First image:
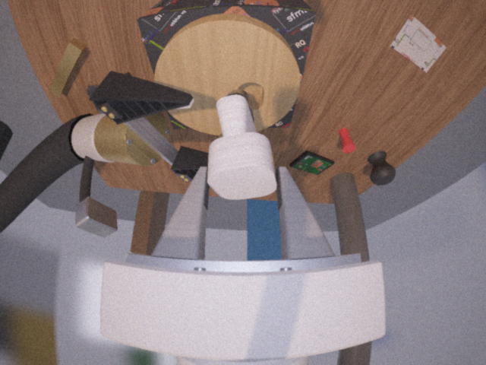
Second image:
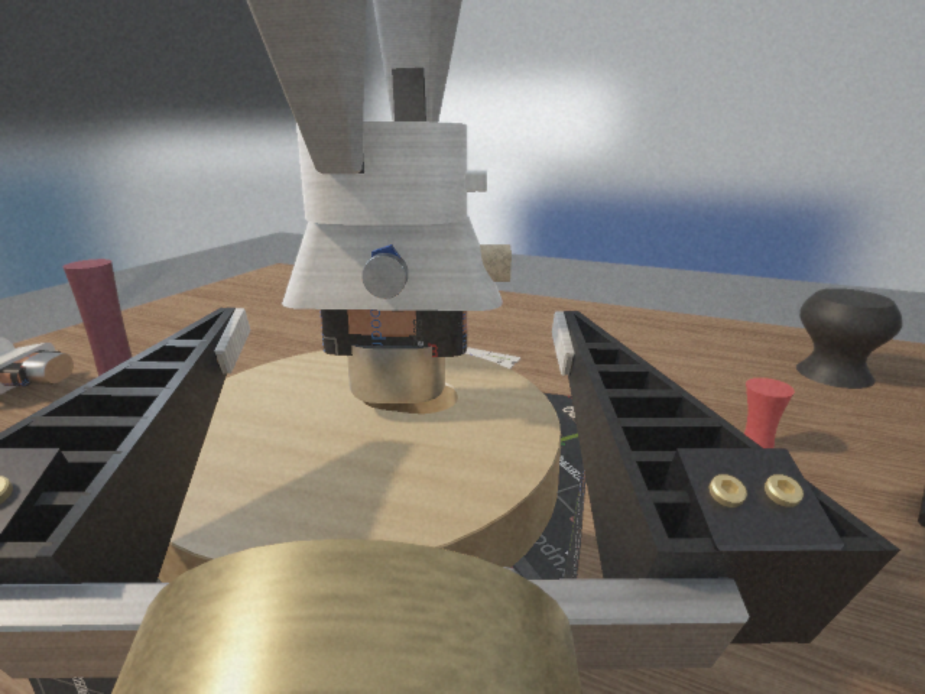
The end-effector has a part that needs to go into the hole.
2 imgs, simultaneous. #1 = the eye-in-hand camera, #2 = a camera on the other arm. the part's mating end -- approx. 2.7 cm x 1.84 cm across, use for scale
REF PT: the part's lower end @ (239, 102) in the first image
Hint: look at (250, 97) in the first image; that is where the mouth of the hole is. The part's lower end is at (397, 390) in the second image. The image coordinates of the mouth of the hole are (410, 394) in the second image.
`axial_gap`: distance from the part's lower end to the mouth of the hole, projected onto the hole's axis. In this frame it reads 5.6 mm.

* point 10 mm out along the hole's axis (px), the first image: (250, 106)
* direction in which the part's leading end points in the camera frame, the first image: [-0.04, -0.89, 0.46]
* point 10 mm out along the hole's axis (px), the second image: (408, 364)
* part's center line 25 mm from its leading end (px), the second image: (394, 305)
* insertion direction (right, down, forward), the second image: [0.01, 0.93, 0.37]
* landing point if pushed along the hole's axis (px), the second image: (399, 407)
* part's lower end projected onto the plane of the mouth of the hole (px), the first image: (239, 97)
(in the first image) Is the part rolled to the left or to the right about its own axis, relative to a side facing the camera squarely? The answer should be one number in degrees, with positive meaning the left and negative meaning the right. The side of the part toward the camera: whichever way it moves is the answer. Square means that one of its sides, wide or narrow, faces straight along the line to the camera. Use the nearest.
+13
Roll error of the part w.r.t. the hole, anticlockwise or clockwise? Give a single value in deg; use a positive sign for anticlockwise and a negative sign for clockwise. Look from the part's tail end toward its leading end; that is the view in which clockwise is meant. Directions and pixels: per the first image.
+14
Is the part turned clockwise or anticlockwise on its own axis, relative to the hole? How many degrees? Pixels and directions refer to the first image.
anticlockwise, 14°
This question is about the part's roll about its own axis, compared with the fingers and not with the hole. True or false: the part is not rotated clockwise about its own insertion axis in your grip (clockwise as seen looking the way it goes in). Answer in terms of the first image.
True
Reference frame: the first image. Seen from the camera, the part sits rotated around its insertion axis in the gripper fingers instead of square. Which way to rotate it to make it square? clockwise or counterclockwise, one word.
clockwise
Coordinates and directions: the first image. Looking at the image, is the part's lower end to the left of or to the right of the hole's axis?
left
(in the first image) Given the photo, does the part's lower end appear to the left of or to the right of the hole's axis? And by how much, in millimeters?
left, 8.5 mm
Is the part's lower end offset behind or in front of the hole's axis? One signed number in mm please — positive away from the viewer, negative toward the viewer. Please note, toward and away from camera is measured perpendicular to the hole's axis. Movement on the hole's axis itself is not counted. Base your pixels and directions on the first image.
-0.2
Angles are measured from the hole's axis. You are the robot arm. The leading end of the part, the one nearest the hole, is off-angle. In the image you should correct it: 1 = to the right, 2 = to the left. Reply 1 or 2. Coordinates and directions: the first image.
1
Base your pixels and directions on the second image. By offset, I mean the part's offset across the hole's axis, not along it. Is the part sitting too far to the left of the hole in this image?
Yes
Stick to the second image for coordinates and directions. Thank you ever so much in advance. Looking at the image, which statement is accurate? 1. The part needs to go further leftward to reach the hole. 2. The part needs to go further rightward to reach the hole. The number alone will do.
2
